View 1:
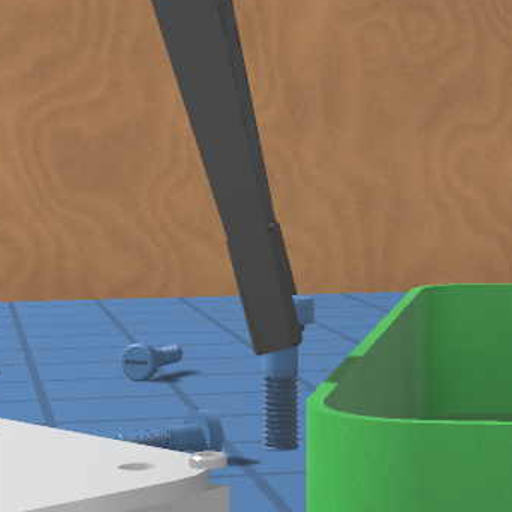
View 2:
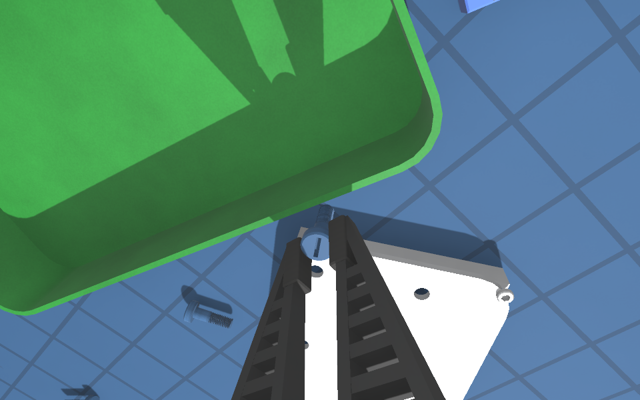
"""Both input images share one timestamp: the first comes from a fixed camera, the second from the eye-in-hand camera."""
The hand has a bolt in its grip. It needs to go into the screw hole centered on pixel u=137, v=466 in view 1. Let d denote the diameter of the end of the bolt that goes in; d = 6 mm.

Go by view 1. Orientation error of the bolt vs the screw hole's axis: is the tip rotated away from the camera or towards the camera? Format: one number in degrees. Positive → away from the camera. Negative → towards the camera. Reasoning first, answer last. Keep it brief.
Tip at (280, 448)
10 mm back along its center line: (280, 387)
If it were straight, that would be at (280, 387)
The difference has a component of 0.0 px away from the camera
At about 0.94 px/mm, that's 0.0 / 0.94 = 0.0 mm
Its tail end leans asin(0.0 / 10) = 0° that way
Answer: 0

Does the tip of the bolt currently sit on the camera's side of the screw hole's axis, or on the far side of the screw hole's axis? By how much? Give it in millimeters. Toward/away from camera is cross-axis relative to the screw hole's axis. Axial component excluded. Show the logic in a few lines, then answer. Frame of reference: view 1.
View 1: tip at (280, 448), screw hole at (137, 466)
View 2: tip at (326, 210), screw hole at (315, 271)
Let g be the gap along the axis, d the offset away from view 1's camera, and s the offset to the right in view 1
s ≈ 24.4 mm
In view 1 it looks 2.3 mm out along the axis: 0.98 g + 0.19 d - 0.01 s = 2.3
In view 2 it looks -1.3 mm across the axis (right is positive): -0.64 d - 0.77 s = -1.3
Solving: g = 7.9 mm, d = -27.3 mm
Answer: camera's side, 27.3 mm
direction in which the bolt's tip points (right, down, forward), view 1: [0.00, 1.00, 0.00]
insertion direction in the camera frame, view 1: [0.00, 1.00, 0.00]
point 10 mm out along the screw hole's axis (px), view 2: (312, 286)
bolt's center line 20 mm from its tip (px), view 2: (319, 239)
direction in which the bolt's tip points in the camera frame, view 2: [0.14, -0.46, 0.88]
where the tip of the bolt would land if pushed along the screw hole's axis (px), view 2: (329, 201)
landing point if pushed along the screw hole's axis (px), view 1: (280, 495)
